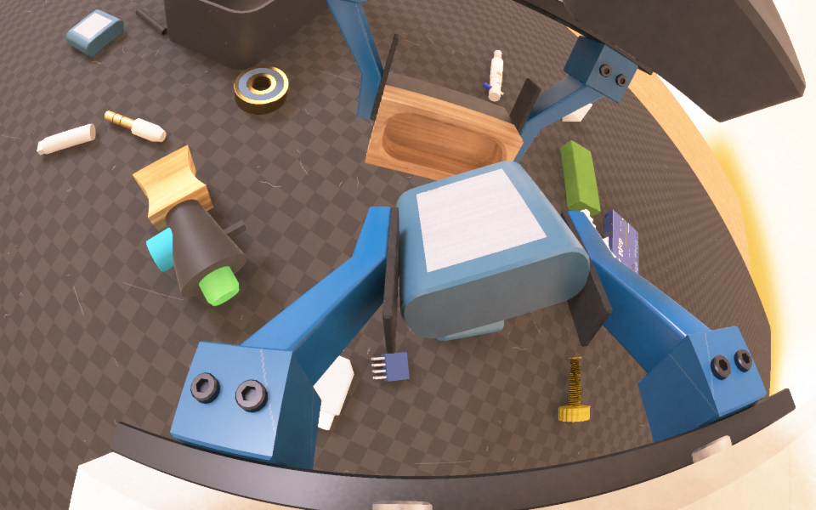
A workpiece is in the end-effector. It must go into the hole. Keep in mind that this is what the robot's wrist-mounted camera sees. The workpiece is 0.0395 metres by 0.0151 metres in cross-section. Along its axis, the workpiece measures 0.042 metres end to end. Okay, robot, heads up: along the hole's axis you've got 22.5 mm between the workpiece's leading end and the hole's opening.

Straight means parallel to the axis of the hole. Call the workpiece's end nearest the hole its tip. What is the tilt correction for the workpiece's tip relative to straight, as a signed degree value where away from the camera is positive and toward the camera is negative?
-9°

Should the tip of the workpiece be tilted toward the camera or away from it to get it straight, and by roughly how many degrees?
Toward the camera, 9°
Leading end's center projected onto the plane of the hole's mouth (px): [455, 156]
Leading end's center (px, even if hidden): [462, 195]
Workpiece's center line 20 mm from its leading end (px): [477, 234]

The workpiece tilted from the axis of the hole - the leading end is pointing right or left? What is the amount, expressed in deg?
Left, 5 degrees

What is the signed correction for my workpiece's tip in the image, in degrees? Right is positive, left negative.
5°
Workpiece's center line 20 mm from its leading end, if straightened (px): [470, 244]

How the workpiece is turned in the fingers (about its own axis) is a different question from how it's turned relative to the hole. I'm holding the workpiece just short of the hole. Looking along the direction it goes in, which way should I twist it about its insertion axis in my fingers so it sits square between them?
Clockwise

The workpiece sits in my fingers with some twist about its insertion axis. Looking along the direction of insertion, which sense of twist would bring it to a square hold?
Clockwise
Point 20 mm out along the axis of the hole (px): [448, 184]

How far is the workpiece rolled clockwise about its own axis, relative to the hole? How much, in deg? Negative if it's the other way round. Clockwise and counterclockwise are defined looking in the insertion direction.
-35

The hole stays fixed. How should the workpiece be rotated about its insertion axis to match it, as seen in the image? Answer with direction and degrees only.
clockwise 35 degrees
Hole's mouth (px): [444, 150]

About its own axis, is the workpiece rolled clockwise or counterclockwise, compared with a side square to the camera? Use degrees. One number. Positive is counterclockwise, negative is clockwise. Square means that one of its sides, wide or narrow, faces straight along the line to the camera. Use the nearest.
-5
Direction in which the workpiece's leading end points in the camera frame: [-0.05, -0.61, 0.79]

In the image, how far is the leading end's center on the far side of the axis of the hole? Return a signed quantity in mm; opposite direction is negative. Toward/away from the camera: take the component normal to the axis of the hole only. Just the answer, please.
2.9

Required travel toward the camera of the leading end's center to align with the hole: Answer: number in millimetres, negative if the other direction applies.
2.9

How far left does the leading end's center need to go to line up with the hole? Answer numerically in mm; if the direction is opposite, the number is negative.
3.5

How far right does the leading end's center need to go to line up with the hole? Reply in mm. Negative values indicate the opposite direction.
-3.5
